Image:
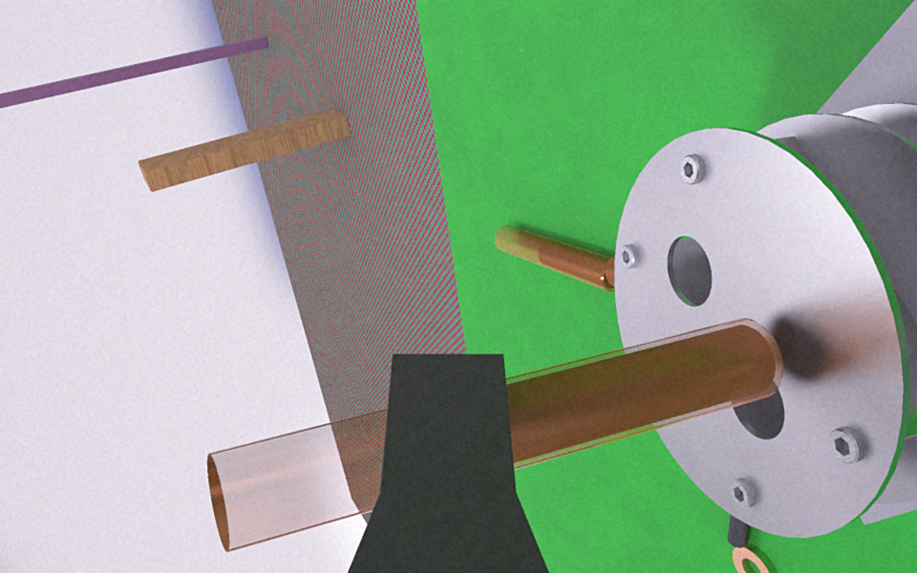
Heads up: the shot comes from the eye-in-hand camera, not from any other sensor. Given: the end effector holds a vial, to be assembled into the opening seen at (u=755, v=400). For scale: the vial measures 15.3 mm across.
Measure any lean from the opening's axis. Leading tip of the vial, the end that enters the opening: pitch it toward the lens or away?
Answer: Away
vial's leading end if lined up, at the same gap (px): (737, 405)
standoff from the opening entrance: 4.4 mm
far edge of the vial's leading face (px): (737, 362)
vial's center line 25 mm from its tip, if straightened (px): (642, 386)

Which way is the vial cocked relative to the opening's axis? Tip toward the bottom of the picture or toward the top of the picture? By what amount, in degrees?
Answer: 0.4° up
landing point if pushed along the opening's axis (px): (776, 351)

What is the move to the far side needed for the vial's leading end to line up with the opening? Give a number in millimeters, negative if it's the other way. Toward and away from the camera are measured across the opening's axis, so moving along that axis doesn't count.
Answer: 11.0

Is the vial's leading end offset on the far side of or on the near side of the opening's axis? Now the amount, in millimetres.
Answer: 11.0 mm to the near side
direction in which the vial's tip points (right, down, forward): [0.95, -0.20, 0.25]
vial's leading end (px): (757, 356)
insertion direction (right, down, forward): [0.94, -0.18, 0.29]
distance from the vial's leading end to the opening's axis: 13.6 mm
